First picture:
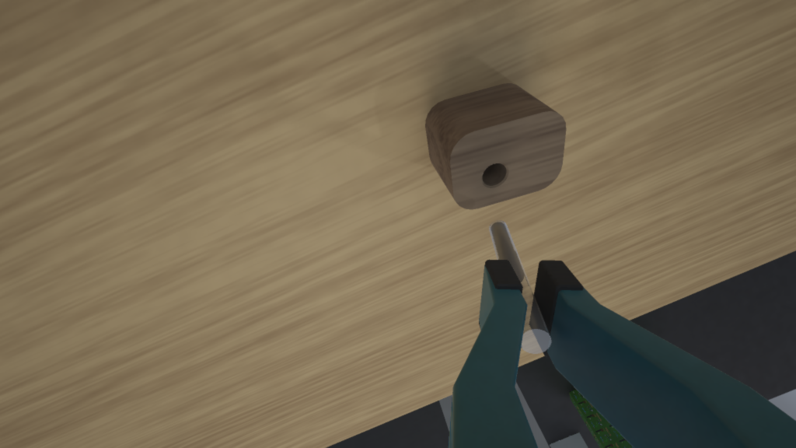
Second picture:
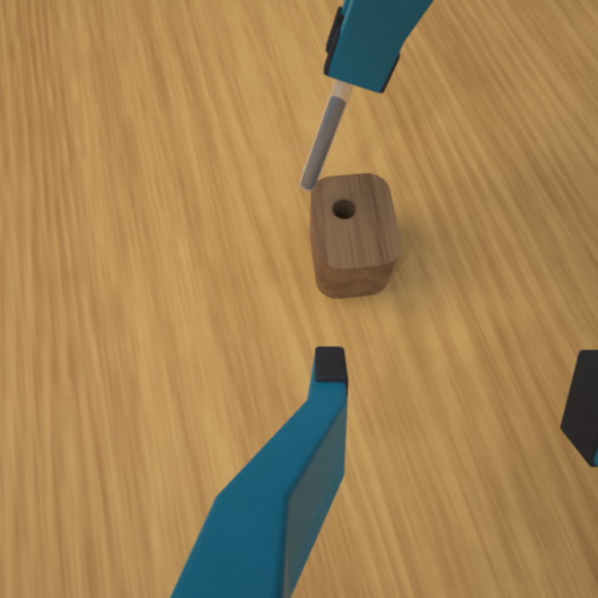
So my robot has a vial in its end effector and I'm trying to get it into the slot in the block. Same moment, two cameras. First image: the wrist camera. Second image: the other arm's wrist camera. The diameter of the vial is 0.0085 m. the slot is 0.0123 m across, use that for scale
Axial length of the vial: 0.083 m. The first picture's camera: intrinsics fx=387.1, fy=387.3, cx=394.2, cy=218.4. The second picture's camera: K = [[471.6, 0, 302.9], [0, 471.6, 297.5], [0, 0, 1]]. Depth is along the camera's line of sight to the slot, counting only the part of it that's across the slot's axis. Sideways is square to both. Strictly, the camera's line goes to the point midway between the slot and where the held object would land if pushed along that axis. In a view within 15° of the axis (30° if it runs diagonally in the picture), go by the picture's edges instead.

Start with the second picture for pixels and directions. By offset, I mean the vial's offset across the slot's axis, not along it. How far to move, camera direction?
1.6 mm toward the camera.

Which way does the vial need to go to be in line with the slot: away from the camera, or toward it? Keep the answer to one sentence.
It needs to go toward the camera.

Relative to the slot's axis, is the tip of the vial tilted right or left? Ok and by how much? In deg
Left, 15°

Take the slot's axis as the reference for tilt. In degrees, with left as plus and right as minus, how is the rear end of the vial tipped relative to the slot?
-15°

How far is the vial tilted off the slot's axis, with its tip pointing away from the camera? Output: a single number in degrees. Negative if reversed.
-20

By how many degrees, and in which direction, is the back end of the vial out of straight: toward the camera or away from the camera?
20°, away from the camera
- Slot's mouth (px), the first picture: (495, 175)
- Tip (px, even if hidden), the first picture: (497, 227)
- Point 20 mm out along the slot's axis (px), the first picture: (514, 198)
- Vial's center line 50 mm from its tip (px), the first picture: (515, 281)
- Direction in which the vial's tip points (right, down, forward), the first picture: [0.12, -0.36, 0.92]
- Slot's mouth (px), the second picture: (344, 208)
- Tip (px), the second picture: (306, 186)
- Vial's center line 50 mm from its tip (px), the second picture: (341, 92)
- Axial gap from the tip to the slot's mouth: 1.44 cm
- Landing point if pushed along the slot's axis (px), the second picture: (306, 203)
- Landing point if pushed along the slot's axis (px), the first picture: (485, 210)
